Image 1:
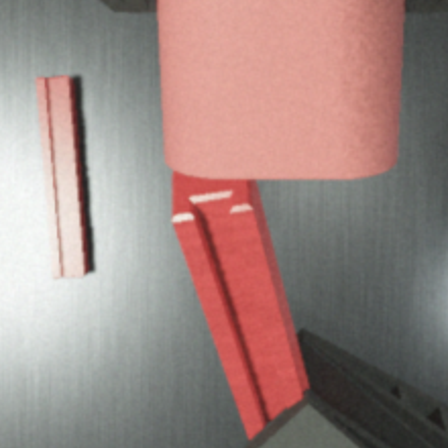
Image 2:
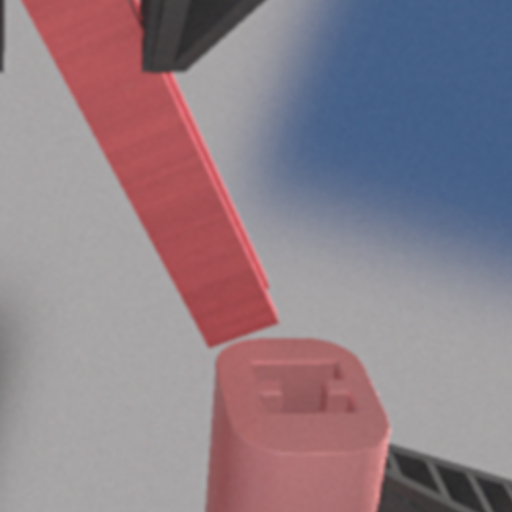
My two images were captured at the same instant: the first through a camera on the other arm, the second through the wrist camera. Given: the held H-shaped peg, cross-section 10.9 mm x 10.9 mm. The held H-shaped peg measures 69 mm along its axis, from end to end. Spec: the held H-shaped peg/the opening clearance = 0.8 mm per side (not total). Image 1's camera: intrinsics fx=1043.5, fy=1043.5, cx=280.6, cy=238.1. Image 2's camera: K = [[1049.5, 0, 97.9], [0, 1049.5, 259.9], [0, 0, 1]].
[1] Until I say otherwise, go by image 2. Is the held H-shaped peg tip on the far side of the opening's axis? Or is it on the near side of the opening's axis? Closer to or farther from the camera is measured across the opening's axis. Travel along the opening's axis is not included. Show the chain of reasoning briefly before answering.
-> Image 2: tip at (239, 314), opening at (303, 385)
Image 1: tip at (210, 183), opening at (271, 152)
Let g be the gap along the axis, d the offset away from image 2's camera, and s the offset to the right in image 2
s ≈ -10.3 mm
In image 2 it looks 9.2 mm out along the axis: 0.83 g + 0.56 d + 0.02 s = 9.2
In image 1 it looks -8.2 mm across the axis (right is positive): -0.97 d + 0.22 s = -8.2
Solving: g = 7.2 mm, d = 6.1 mm
Answer: far side

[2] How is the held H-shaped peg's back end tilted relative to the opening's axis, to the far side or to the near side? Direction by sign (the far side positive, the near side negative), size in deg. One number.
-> -16

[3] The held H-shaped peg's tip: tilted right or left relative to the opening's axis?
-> right

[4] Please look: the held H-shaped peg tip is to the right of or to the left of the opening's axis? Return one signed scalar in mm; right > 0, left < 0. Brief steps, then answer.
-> Tip at (239, 314), opening at (303, 385)
Gap along the axis ≈ 7.3 mm
Pushed straight in, it lands at (235, 354)
Its miss has a component of 70.4 px left
Scale that way ≈ 6.81 px/mm
Offset = 70.4 / 6.81 = 10.3 mm
Answer: -10.3
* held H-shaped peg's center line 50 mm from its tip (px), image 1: (272, 386)
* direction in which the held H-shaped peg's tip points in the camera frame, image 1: [-0.16, -0.66, -0.74]
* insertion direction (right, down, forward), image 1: [0.00, -0.92, -0.39]
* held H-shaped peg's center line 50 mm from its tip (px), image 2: (101, 37)
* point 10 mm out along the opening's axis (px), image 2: (310, 327)
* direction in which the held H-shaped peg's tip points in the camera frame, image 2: [0.41, 0.70, 0.58]
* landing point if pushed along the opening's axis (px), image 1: (209, 132)
